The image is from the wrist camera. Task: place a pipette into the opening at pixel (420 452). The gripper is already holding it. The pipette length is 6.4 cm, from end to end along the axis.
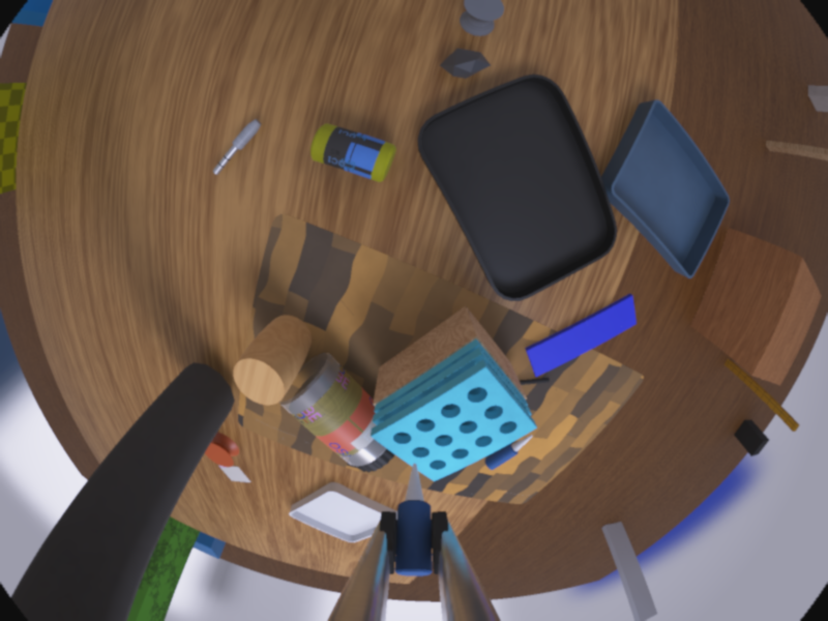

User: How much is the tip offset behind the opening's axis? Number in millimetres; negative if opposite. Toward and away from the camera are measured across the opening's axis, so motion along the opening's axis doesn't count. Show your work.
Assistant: Tip at (414, 464), opening at (420, 452)
Gap along the axis ≈ 36.4 mm
Pushed straight in, it lands at (414, 420)
Its miss has a component of 32.1 px toward the viewer
Scale that way ≈ 0.95 px/mm
Offset = 32.1 / 0.95 = 33.8 mm
=> -33.8
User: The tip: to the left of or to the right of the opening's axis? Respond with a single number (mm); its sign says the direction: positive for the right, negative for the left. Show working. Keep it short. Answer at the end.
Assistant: Tip at (414, 464), opening at (420, 452)
Gap along the axis ≈ 36.4 mm
Pushed straight in, it lands at (414, 420)
Its miss has a component of 5.7 px to the left
Scale that way ≈ 1.46 px/mm
Offset = 5.7 / 1.46 = 3.9 mm
=> -3.9
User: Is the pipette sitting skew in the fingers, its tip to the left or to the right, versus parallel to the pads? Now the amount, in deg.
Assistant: 1° right
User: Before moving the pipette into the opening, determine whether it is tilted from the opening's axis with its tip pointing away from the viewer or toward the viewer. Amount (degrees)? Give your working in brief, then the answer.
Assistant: Tip at (414, 464)
50 mm back along its center line: (413, 548)
If it were straight, that would be at (414, 544)
The difference has a component of 4.8 px away from the viewer
At about 0.72 px/mm, that's 4.8 / 0.72 = 6.7 mm
Its tail end leans asin(6.7 / 50) = 8° that way, so its tip points toward the viewer
=> 8° toward
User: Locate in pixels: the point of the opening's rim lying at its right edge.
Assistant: (429, 452)
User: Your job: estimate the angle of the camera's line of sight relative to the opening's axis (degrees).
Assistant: 51
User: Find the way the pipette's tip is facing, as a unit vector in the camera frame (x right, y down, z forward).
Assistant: [0.01, -0.53, 0.85]
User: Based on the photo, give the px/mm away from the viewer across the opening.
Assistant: 0.8
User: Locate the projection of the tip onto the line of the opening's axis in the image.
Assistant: (421, 494)
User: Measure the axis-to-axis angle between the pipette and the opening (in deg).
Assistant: 8
